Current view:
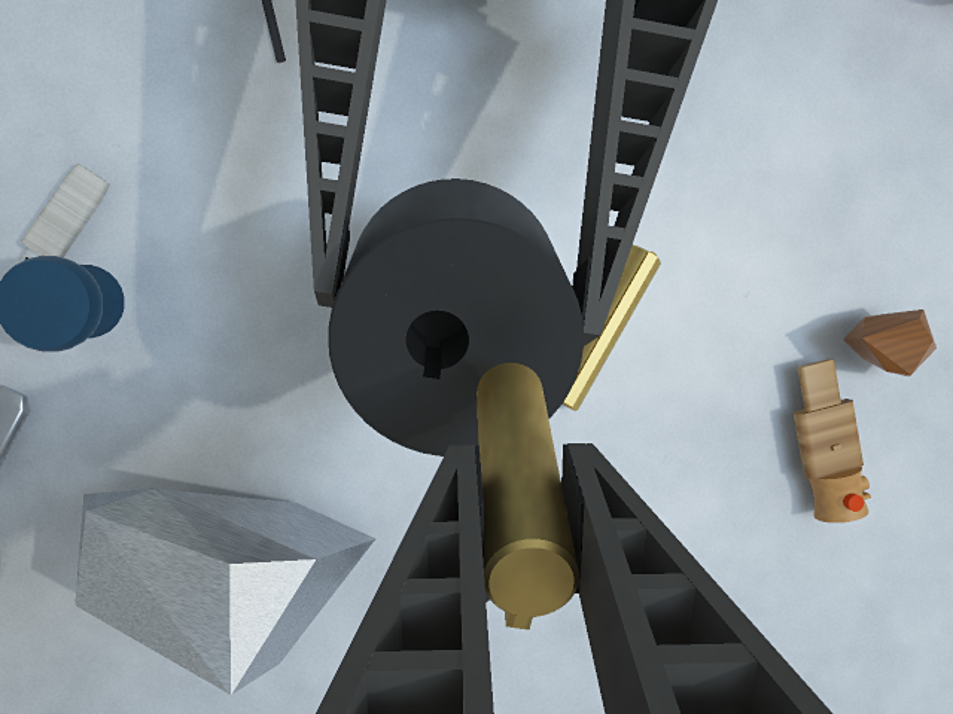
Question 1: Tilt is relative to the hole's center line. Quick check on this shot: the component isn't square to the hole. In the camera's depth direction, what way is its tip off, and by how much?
Toward the camera, 2°
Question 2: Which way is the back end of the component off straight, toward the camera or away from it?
Away from the camera, by 2°.
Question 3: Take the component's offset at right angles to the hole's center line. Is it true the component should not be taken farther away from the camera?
Yes
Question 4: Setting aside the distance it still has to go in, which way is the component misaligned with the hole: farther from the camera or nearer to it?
Farther
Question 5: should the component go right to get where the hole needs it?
no
